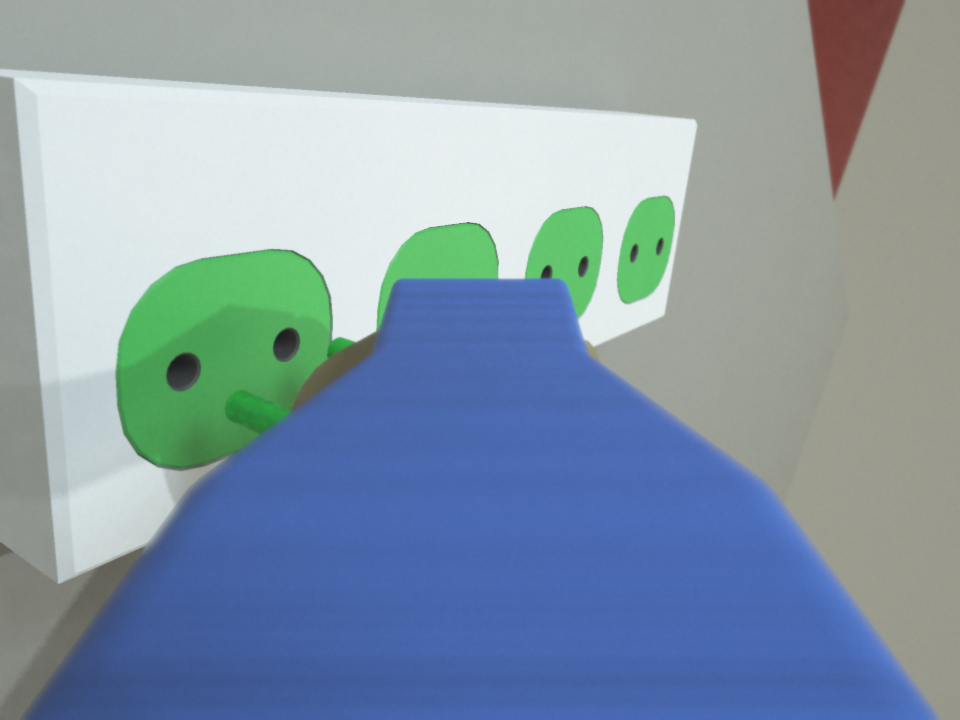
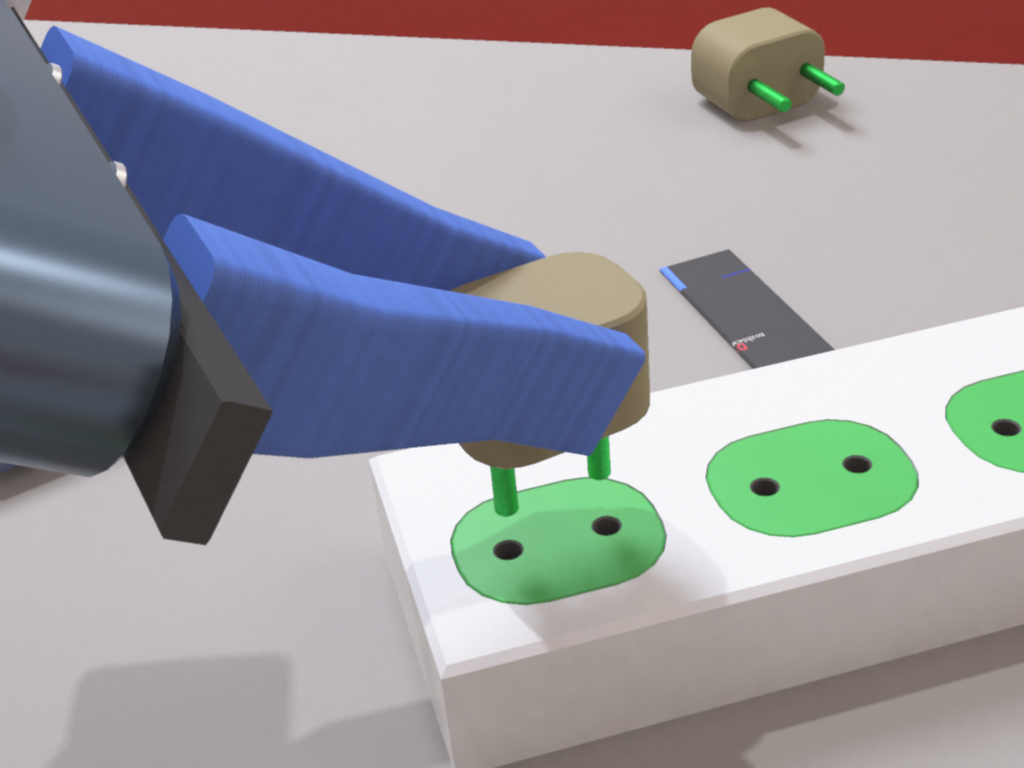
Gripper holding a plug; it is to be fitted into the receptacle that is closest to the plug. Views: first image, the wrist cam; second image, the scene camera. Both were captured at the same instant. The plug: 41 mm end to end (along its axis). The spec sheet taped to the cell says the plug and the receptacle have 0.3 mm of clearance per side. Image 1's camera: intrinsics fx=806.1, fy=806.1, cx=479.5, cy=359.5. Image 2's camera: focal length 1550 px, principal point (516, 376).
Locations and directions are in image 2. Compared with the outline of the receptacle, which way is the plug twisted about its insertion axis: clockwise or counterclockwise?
It's twisted counterclockwise.

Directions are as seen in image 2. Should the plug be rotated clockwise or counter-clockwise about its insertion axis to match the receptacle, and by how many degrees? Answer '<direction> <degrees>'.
clockwise 11

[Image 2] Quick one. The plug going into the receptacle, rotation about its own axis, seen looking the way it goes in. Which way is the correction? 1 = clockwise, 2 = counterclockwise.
1
